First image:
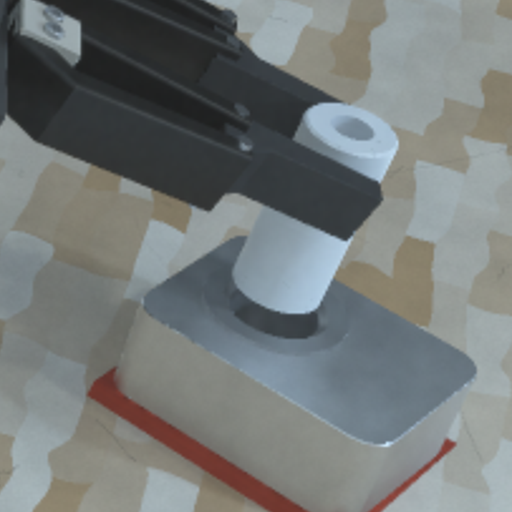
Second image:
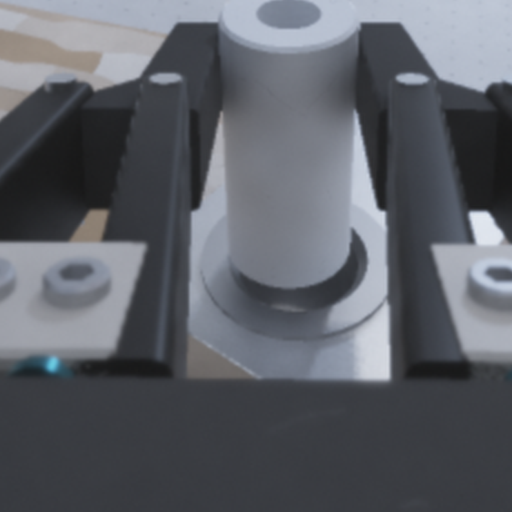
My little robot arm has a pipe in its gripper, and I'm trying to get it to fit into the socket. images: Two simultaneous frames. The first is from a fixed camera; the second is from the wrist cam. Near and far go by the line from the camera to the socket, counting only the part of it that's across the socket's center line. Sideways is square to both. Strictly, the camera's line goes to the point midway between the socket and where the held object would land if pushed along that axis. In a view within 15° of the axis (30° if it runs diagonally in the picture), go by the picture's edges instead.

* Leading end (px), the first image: (276, 285)
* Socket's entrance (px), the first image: (276, 306)
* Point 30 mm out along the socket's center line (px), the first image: (311, 220)
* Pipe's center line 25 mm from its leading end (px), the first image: (310, 214)
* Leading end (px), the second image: (288, 242)
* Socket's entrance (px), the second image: (298, 256)
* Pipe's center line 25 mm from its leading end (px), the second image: (288, 144)
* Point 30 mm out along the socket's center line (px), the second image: (299, 145)
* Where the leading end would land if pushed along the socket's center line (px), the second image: (288, 262)
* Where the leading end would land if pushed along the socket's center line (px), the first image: (270, 301)

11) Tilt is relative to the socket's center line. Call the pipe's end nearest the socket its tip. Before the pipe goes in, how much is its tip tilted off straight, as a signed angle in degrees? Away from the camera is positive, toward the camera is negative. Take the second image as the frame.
-2.9°

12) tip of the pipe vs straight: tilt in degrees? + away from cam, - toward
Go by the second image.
-2.9°

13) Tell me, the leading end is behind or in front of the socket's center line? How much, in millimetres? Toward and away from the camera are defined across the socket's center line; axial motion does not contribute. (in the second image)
In front, 1.5 mm

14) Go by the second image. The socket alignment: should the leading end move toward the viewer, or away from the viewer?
Away
